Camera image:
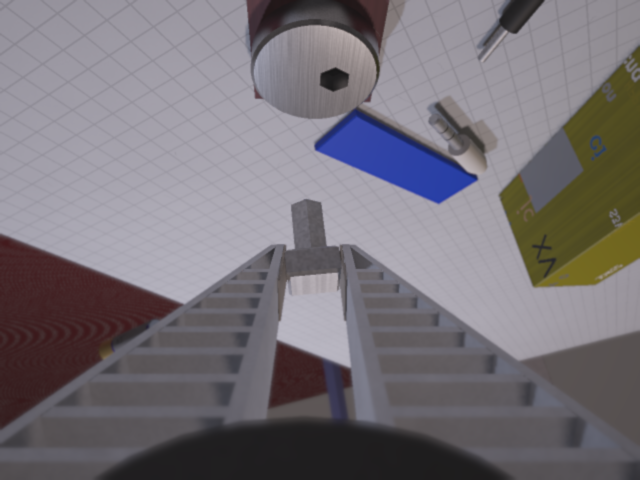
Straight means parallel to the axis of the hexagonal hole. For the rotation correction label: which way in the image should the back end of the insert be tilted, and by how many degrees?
Left, 6°

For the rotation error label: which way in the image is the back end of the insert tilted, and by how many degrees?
Right, 6°

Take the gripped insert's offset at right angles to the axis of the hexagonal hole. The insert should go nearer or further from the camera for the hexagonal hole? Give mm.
Further, 7.8 mm.

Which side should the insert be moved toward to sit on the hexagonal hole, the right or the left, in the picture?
right

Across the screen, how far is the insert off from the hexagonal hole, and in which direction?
10.2 mm to the left

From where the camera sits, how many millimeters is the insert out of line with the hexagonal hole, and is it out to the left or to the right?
10.2 mm, to the left
